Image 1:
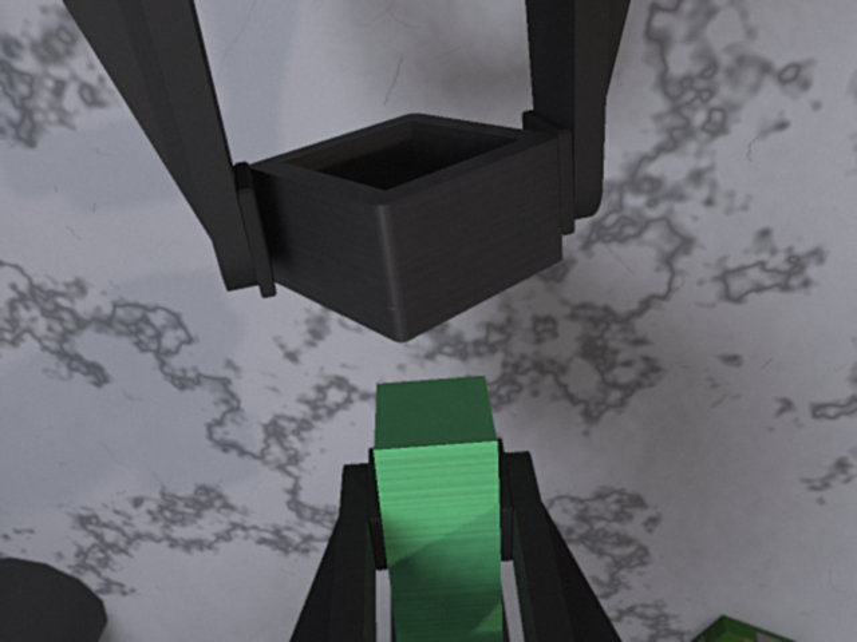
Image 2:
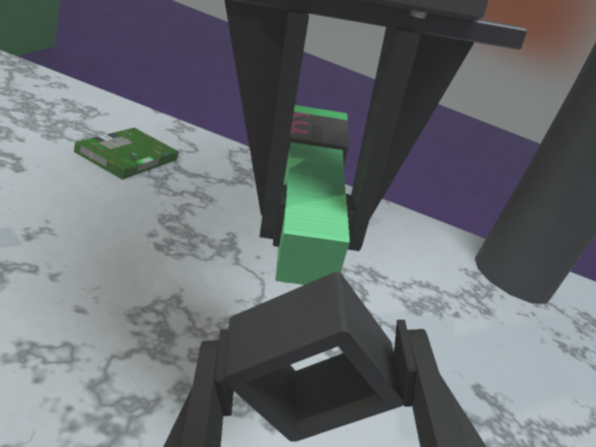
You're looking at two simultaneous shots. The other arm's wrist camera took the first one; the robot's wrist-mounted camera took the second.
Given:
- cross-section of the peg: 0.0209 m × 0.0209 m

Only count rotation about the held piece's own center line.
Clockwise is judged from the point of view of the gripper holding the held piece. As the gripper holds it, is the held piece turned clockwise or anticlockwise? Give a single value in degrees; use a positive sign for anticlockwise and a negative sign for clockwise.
+27
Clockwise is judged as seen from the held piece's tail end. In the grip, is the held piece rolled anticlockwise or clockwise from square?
anticlockwise
